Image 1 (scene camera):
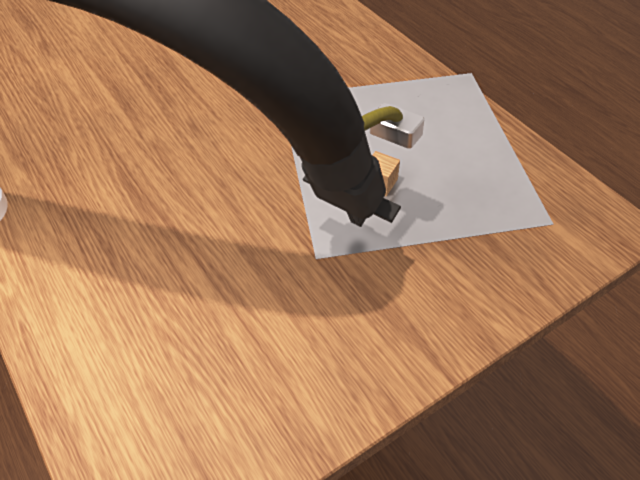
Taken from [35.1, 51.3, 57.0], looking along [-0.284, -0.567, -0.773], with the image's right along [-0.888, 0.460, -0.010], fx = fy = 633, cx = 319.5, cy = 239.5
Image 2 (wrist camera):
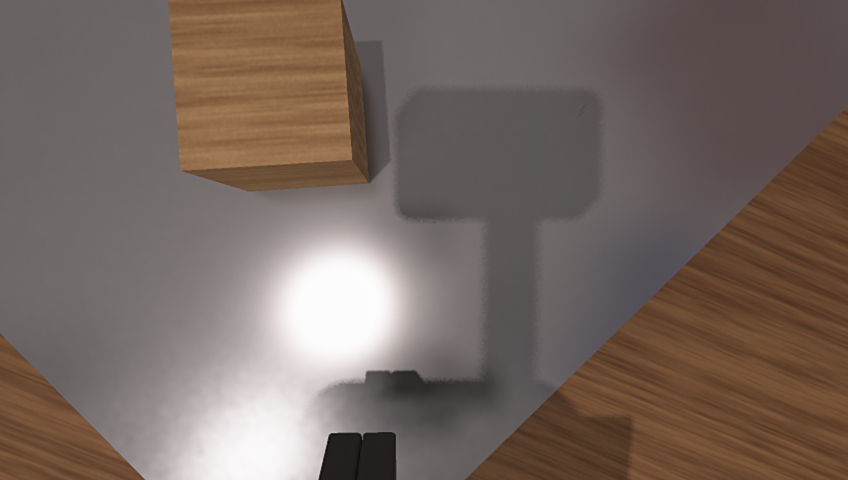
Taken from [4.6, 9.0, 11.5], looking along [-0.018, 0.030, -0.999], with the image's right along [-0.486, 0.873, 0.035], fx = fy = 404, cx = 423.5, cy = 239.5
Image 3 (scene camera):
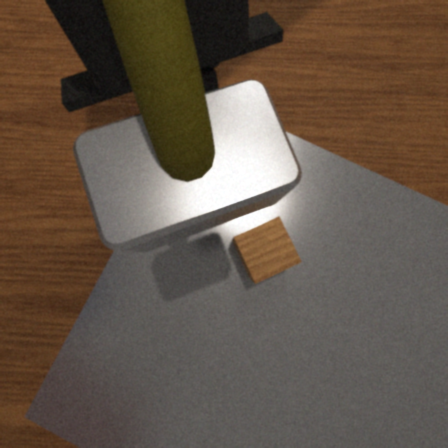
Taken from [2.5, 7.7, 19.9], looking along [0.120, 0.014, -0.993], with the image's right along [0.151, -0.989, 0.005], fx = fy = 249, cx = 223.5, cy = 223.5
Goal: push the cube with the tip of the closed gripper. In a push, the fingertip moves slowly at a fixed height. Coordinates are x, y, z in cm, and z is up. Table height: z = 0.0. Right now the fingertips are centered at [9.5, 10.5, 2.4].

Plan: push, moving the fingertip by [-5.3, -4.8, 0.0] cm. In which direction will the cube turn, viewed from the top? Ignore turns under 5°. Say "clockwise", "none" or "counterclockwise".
none

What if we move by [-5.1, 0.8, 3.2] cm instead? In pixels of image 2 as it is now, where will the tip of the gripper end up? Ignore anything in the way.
[556, 308]
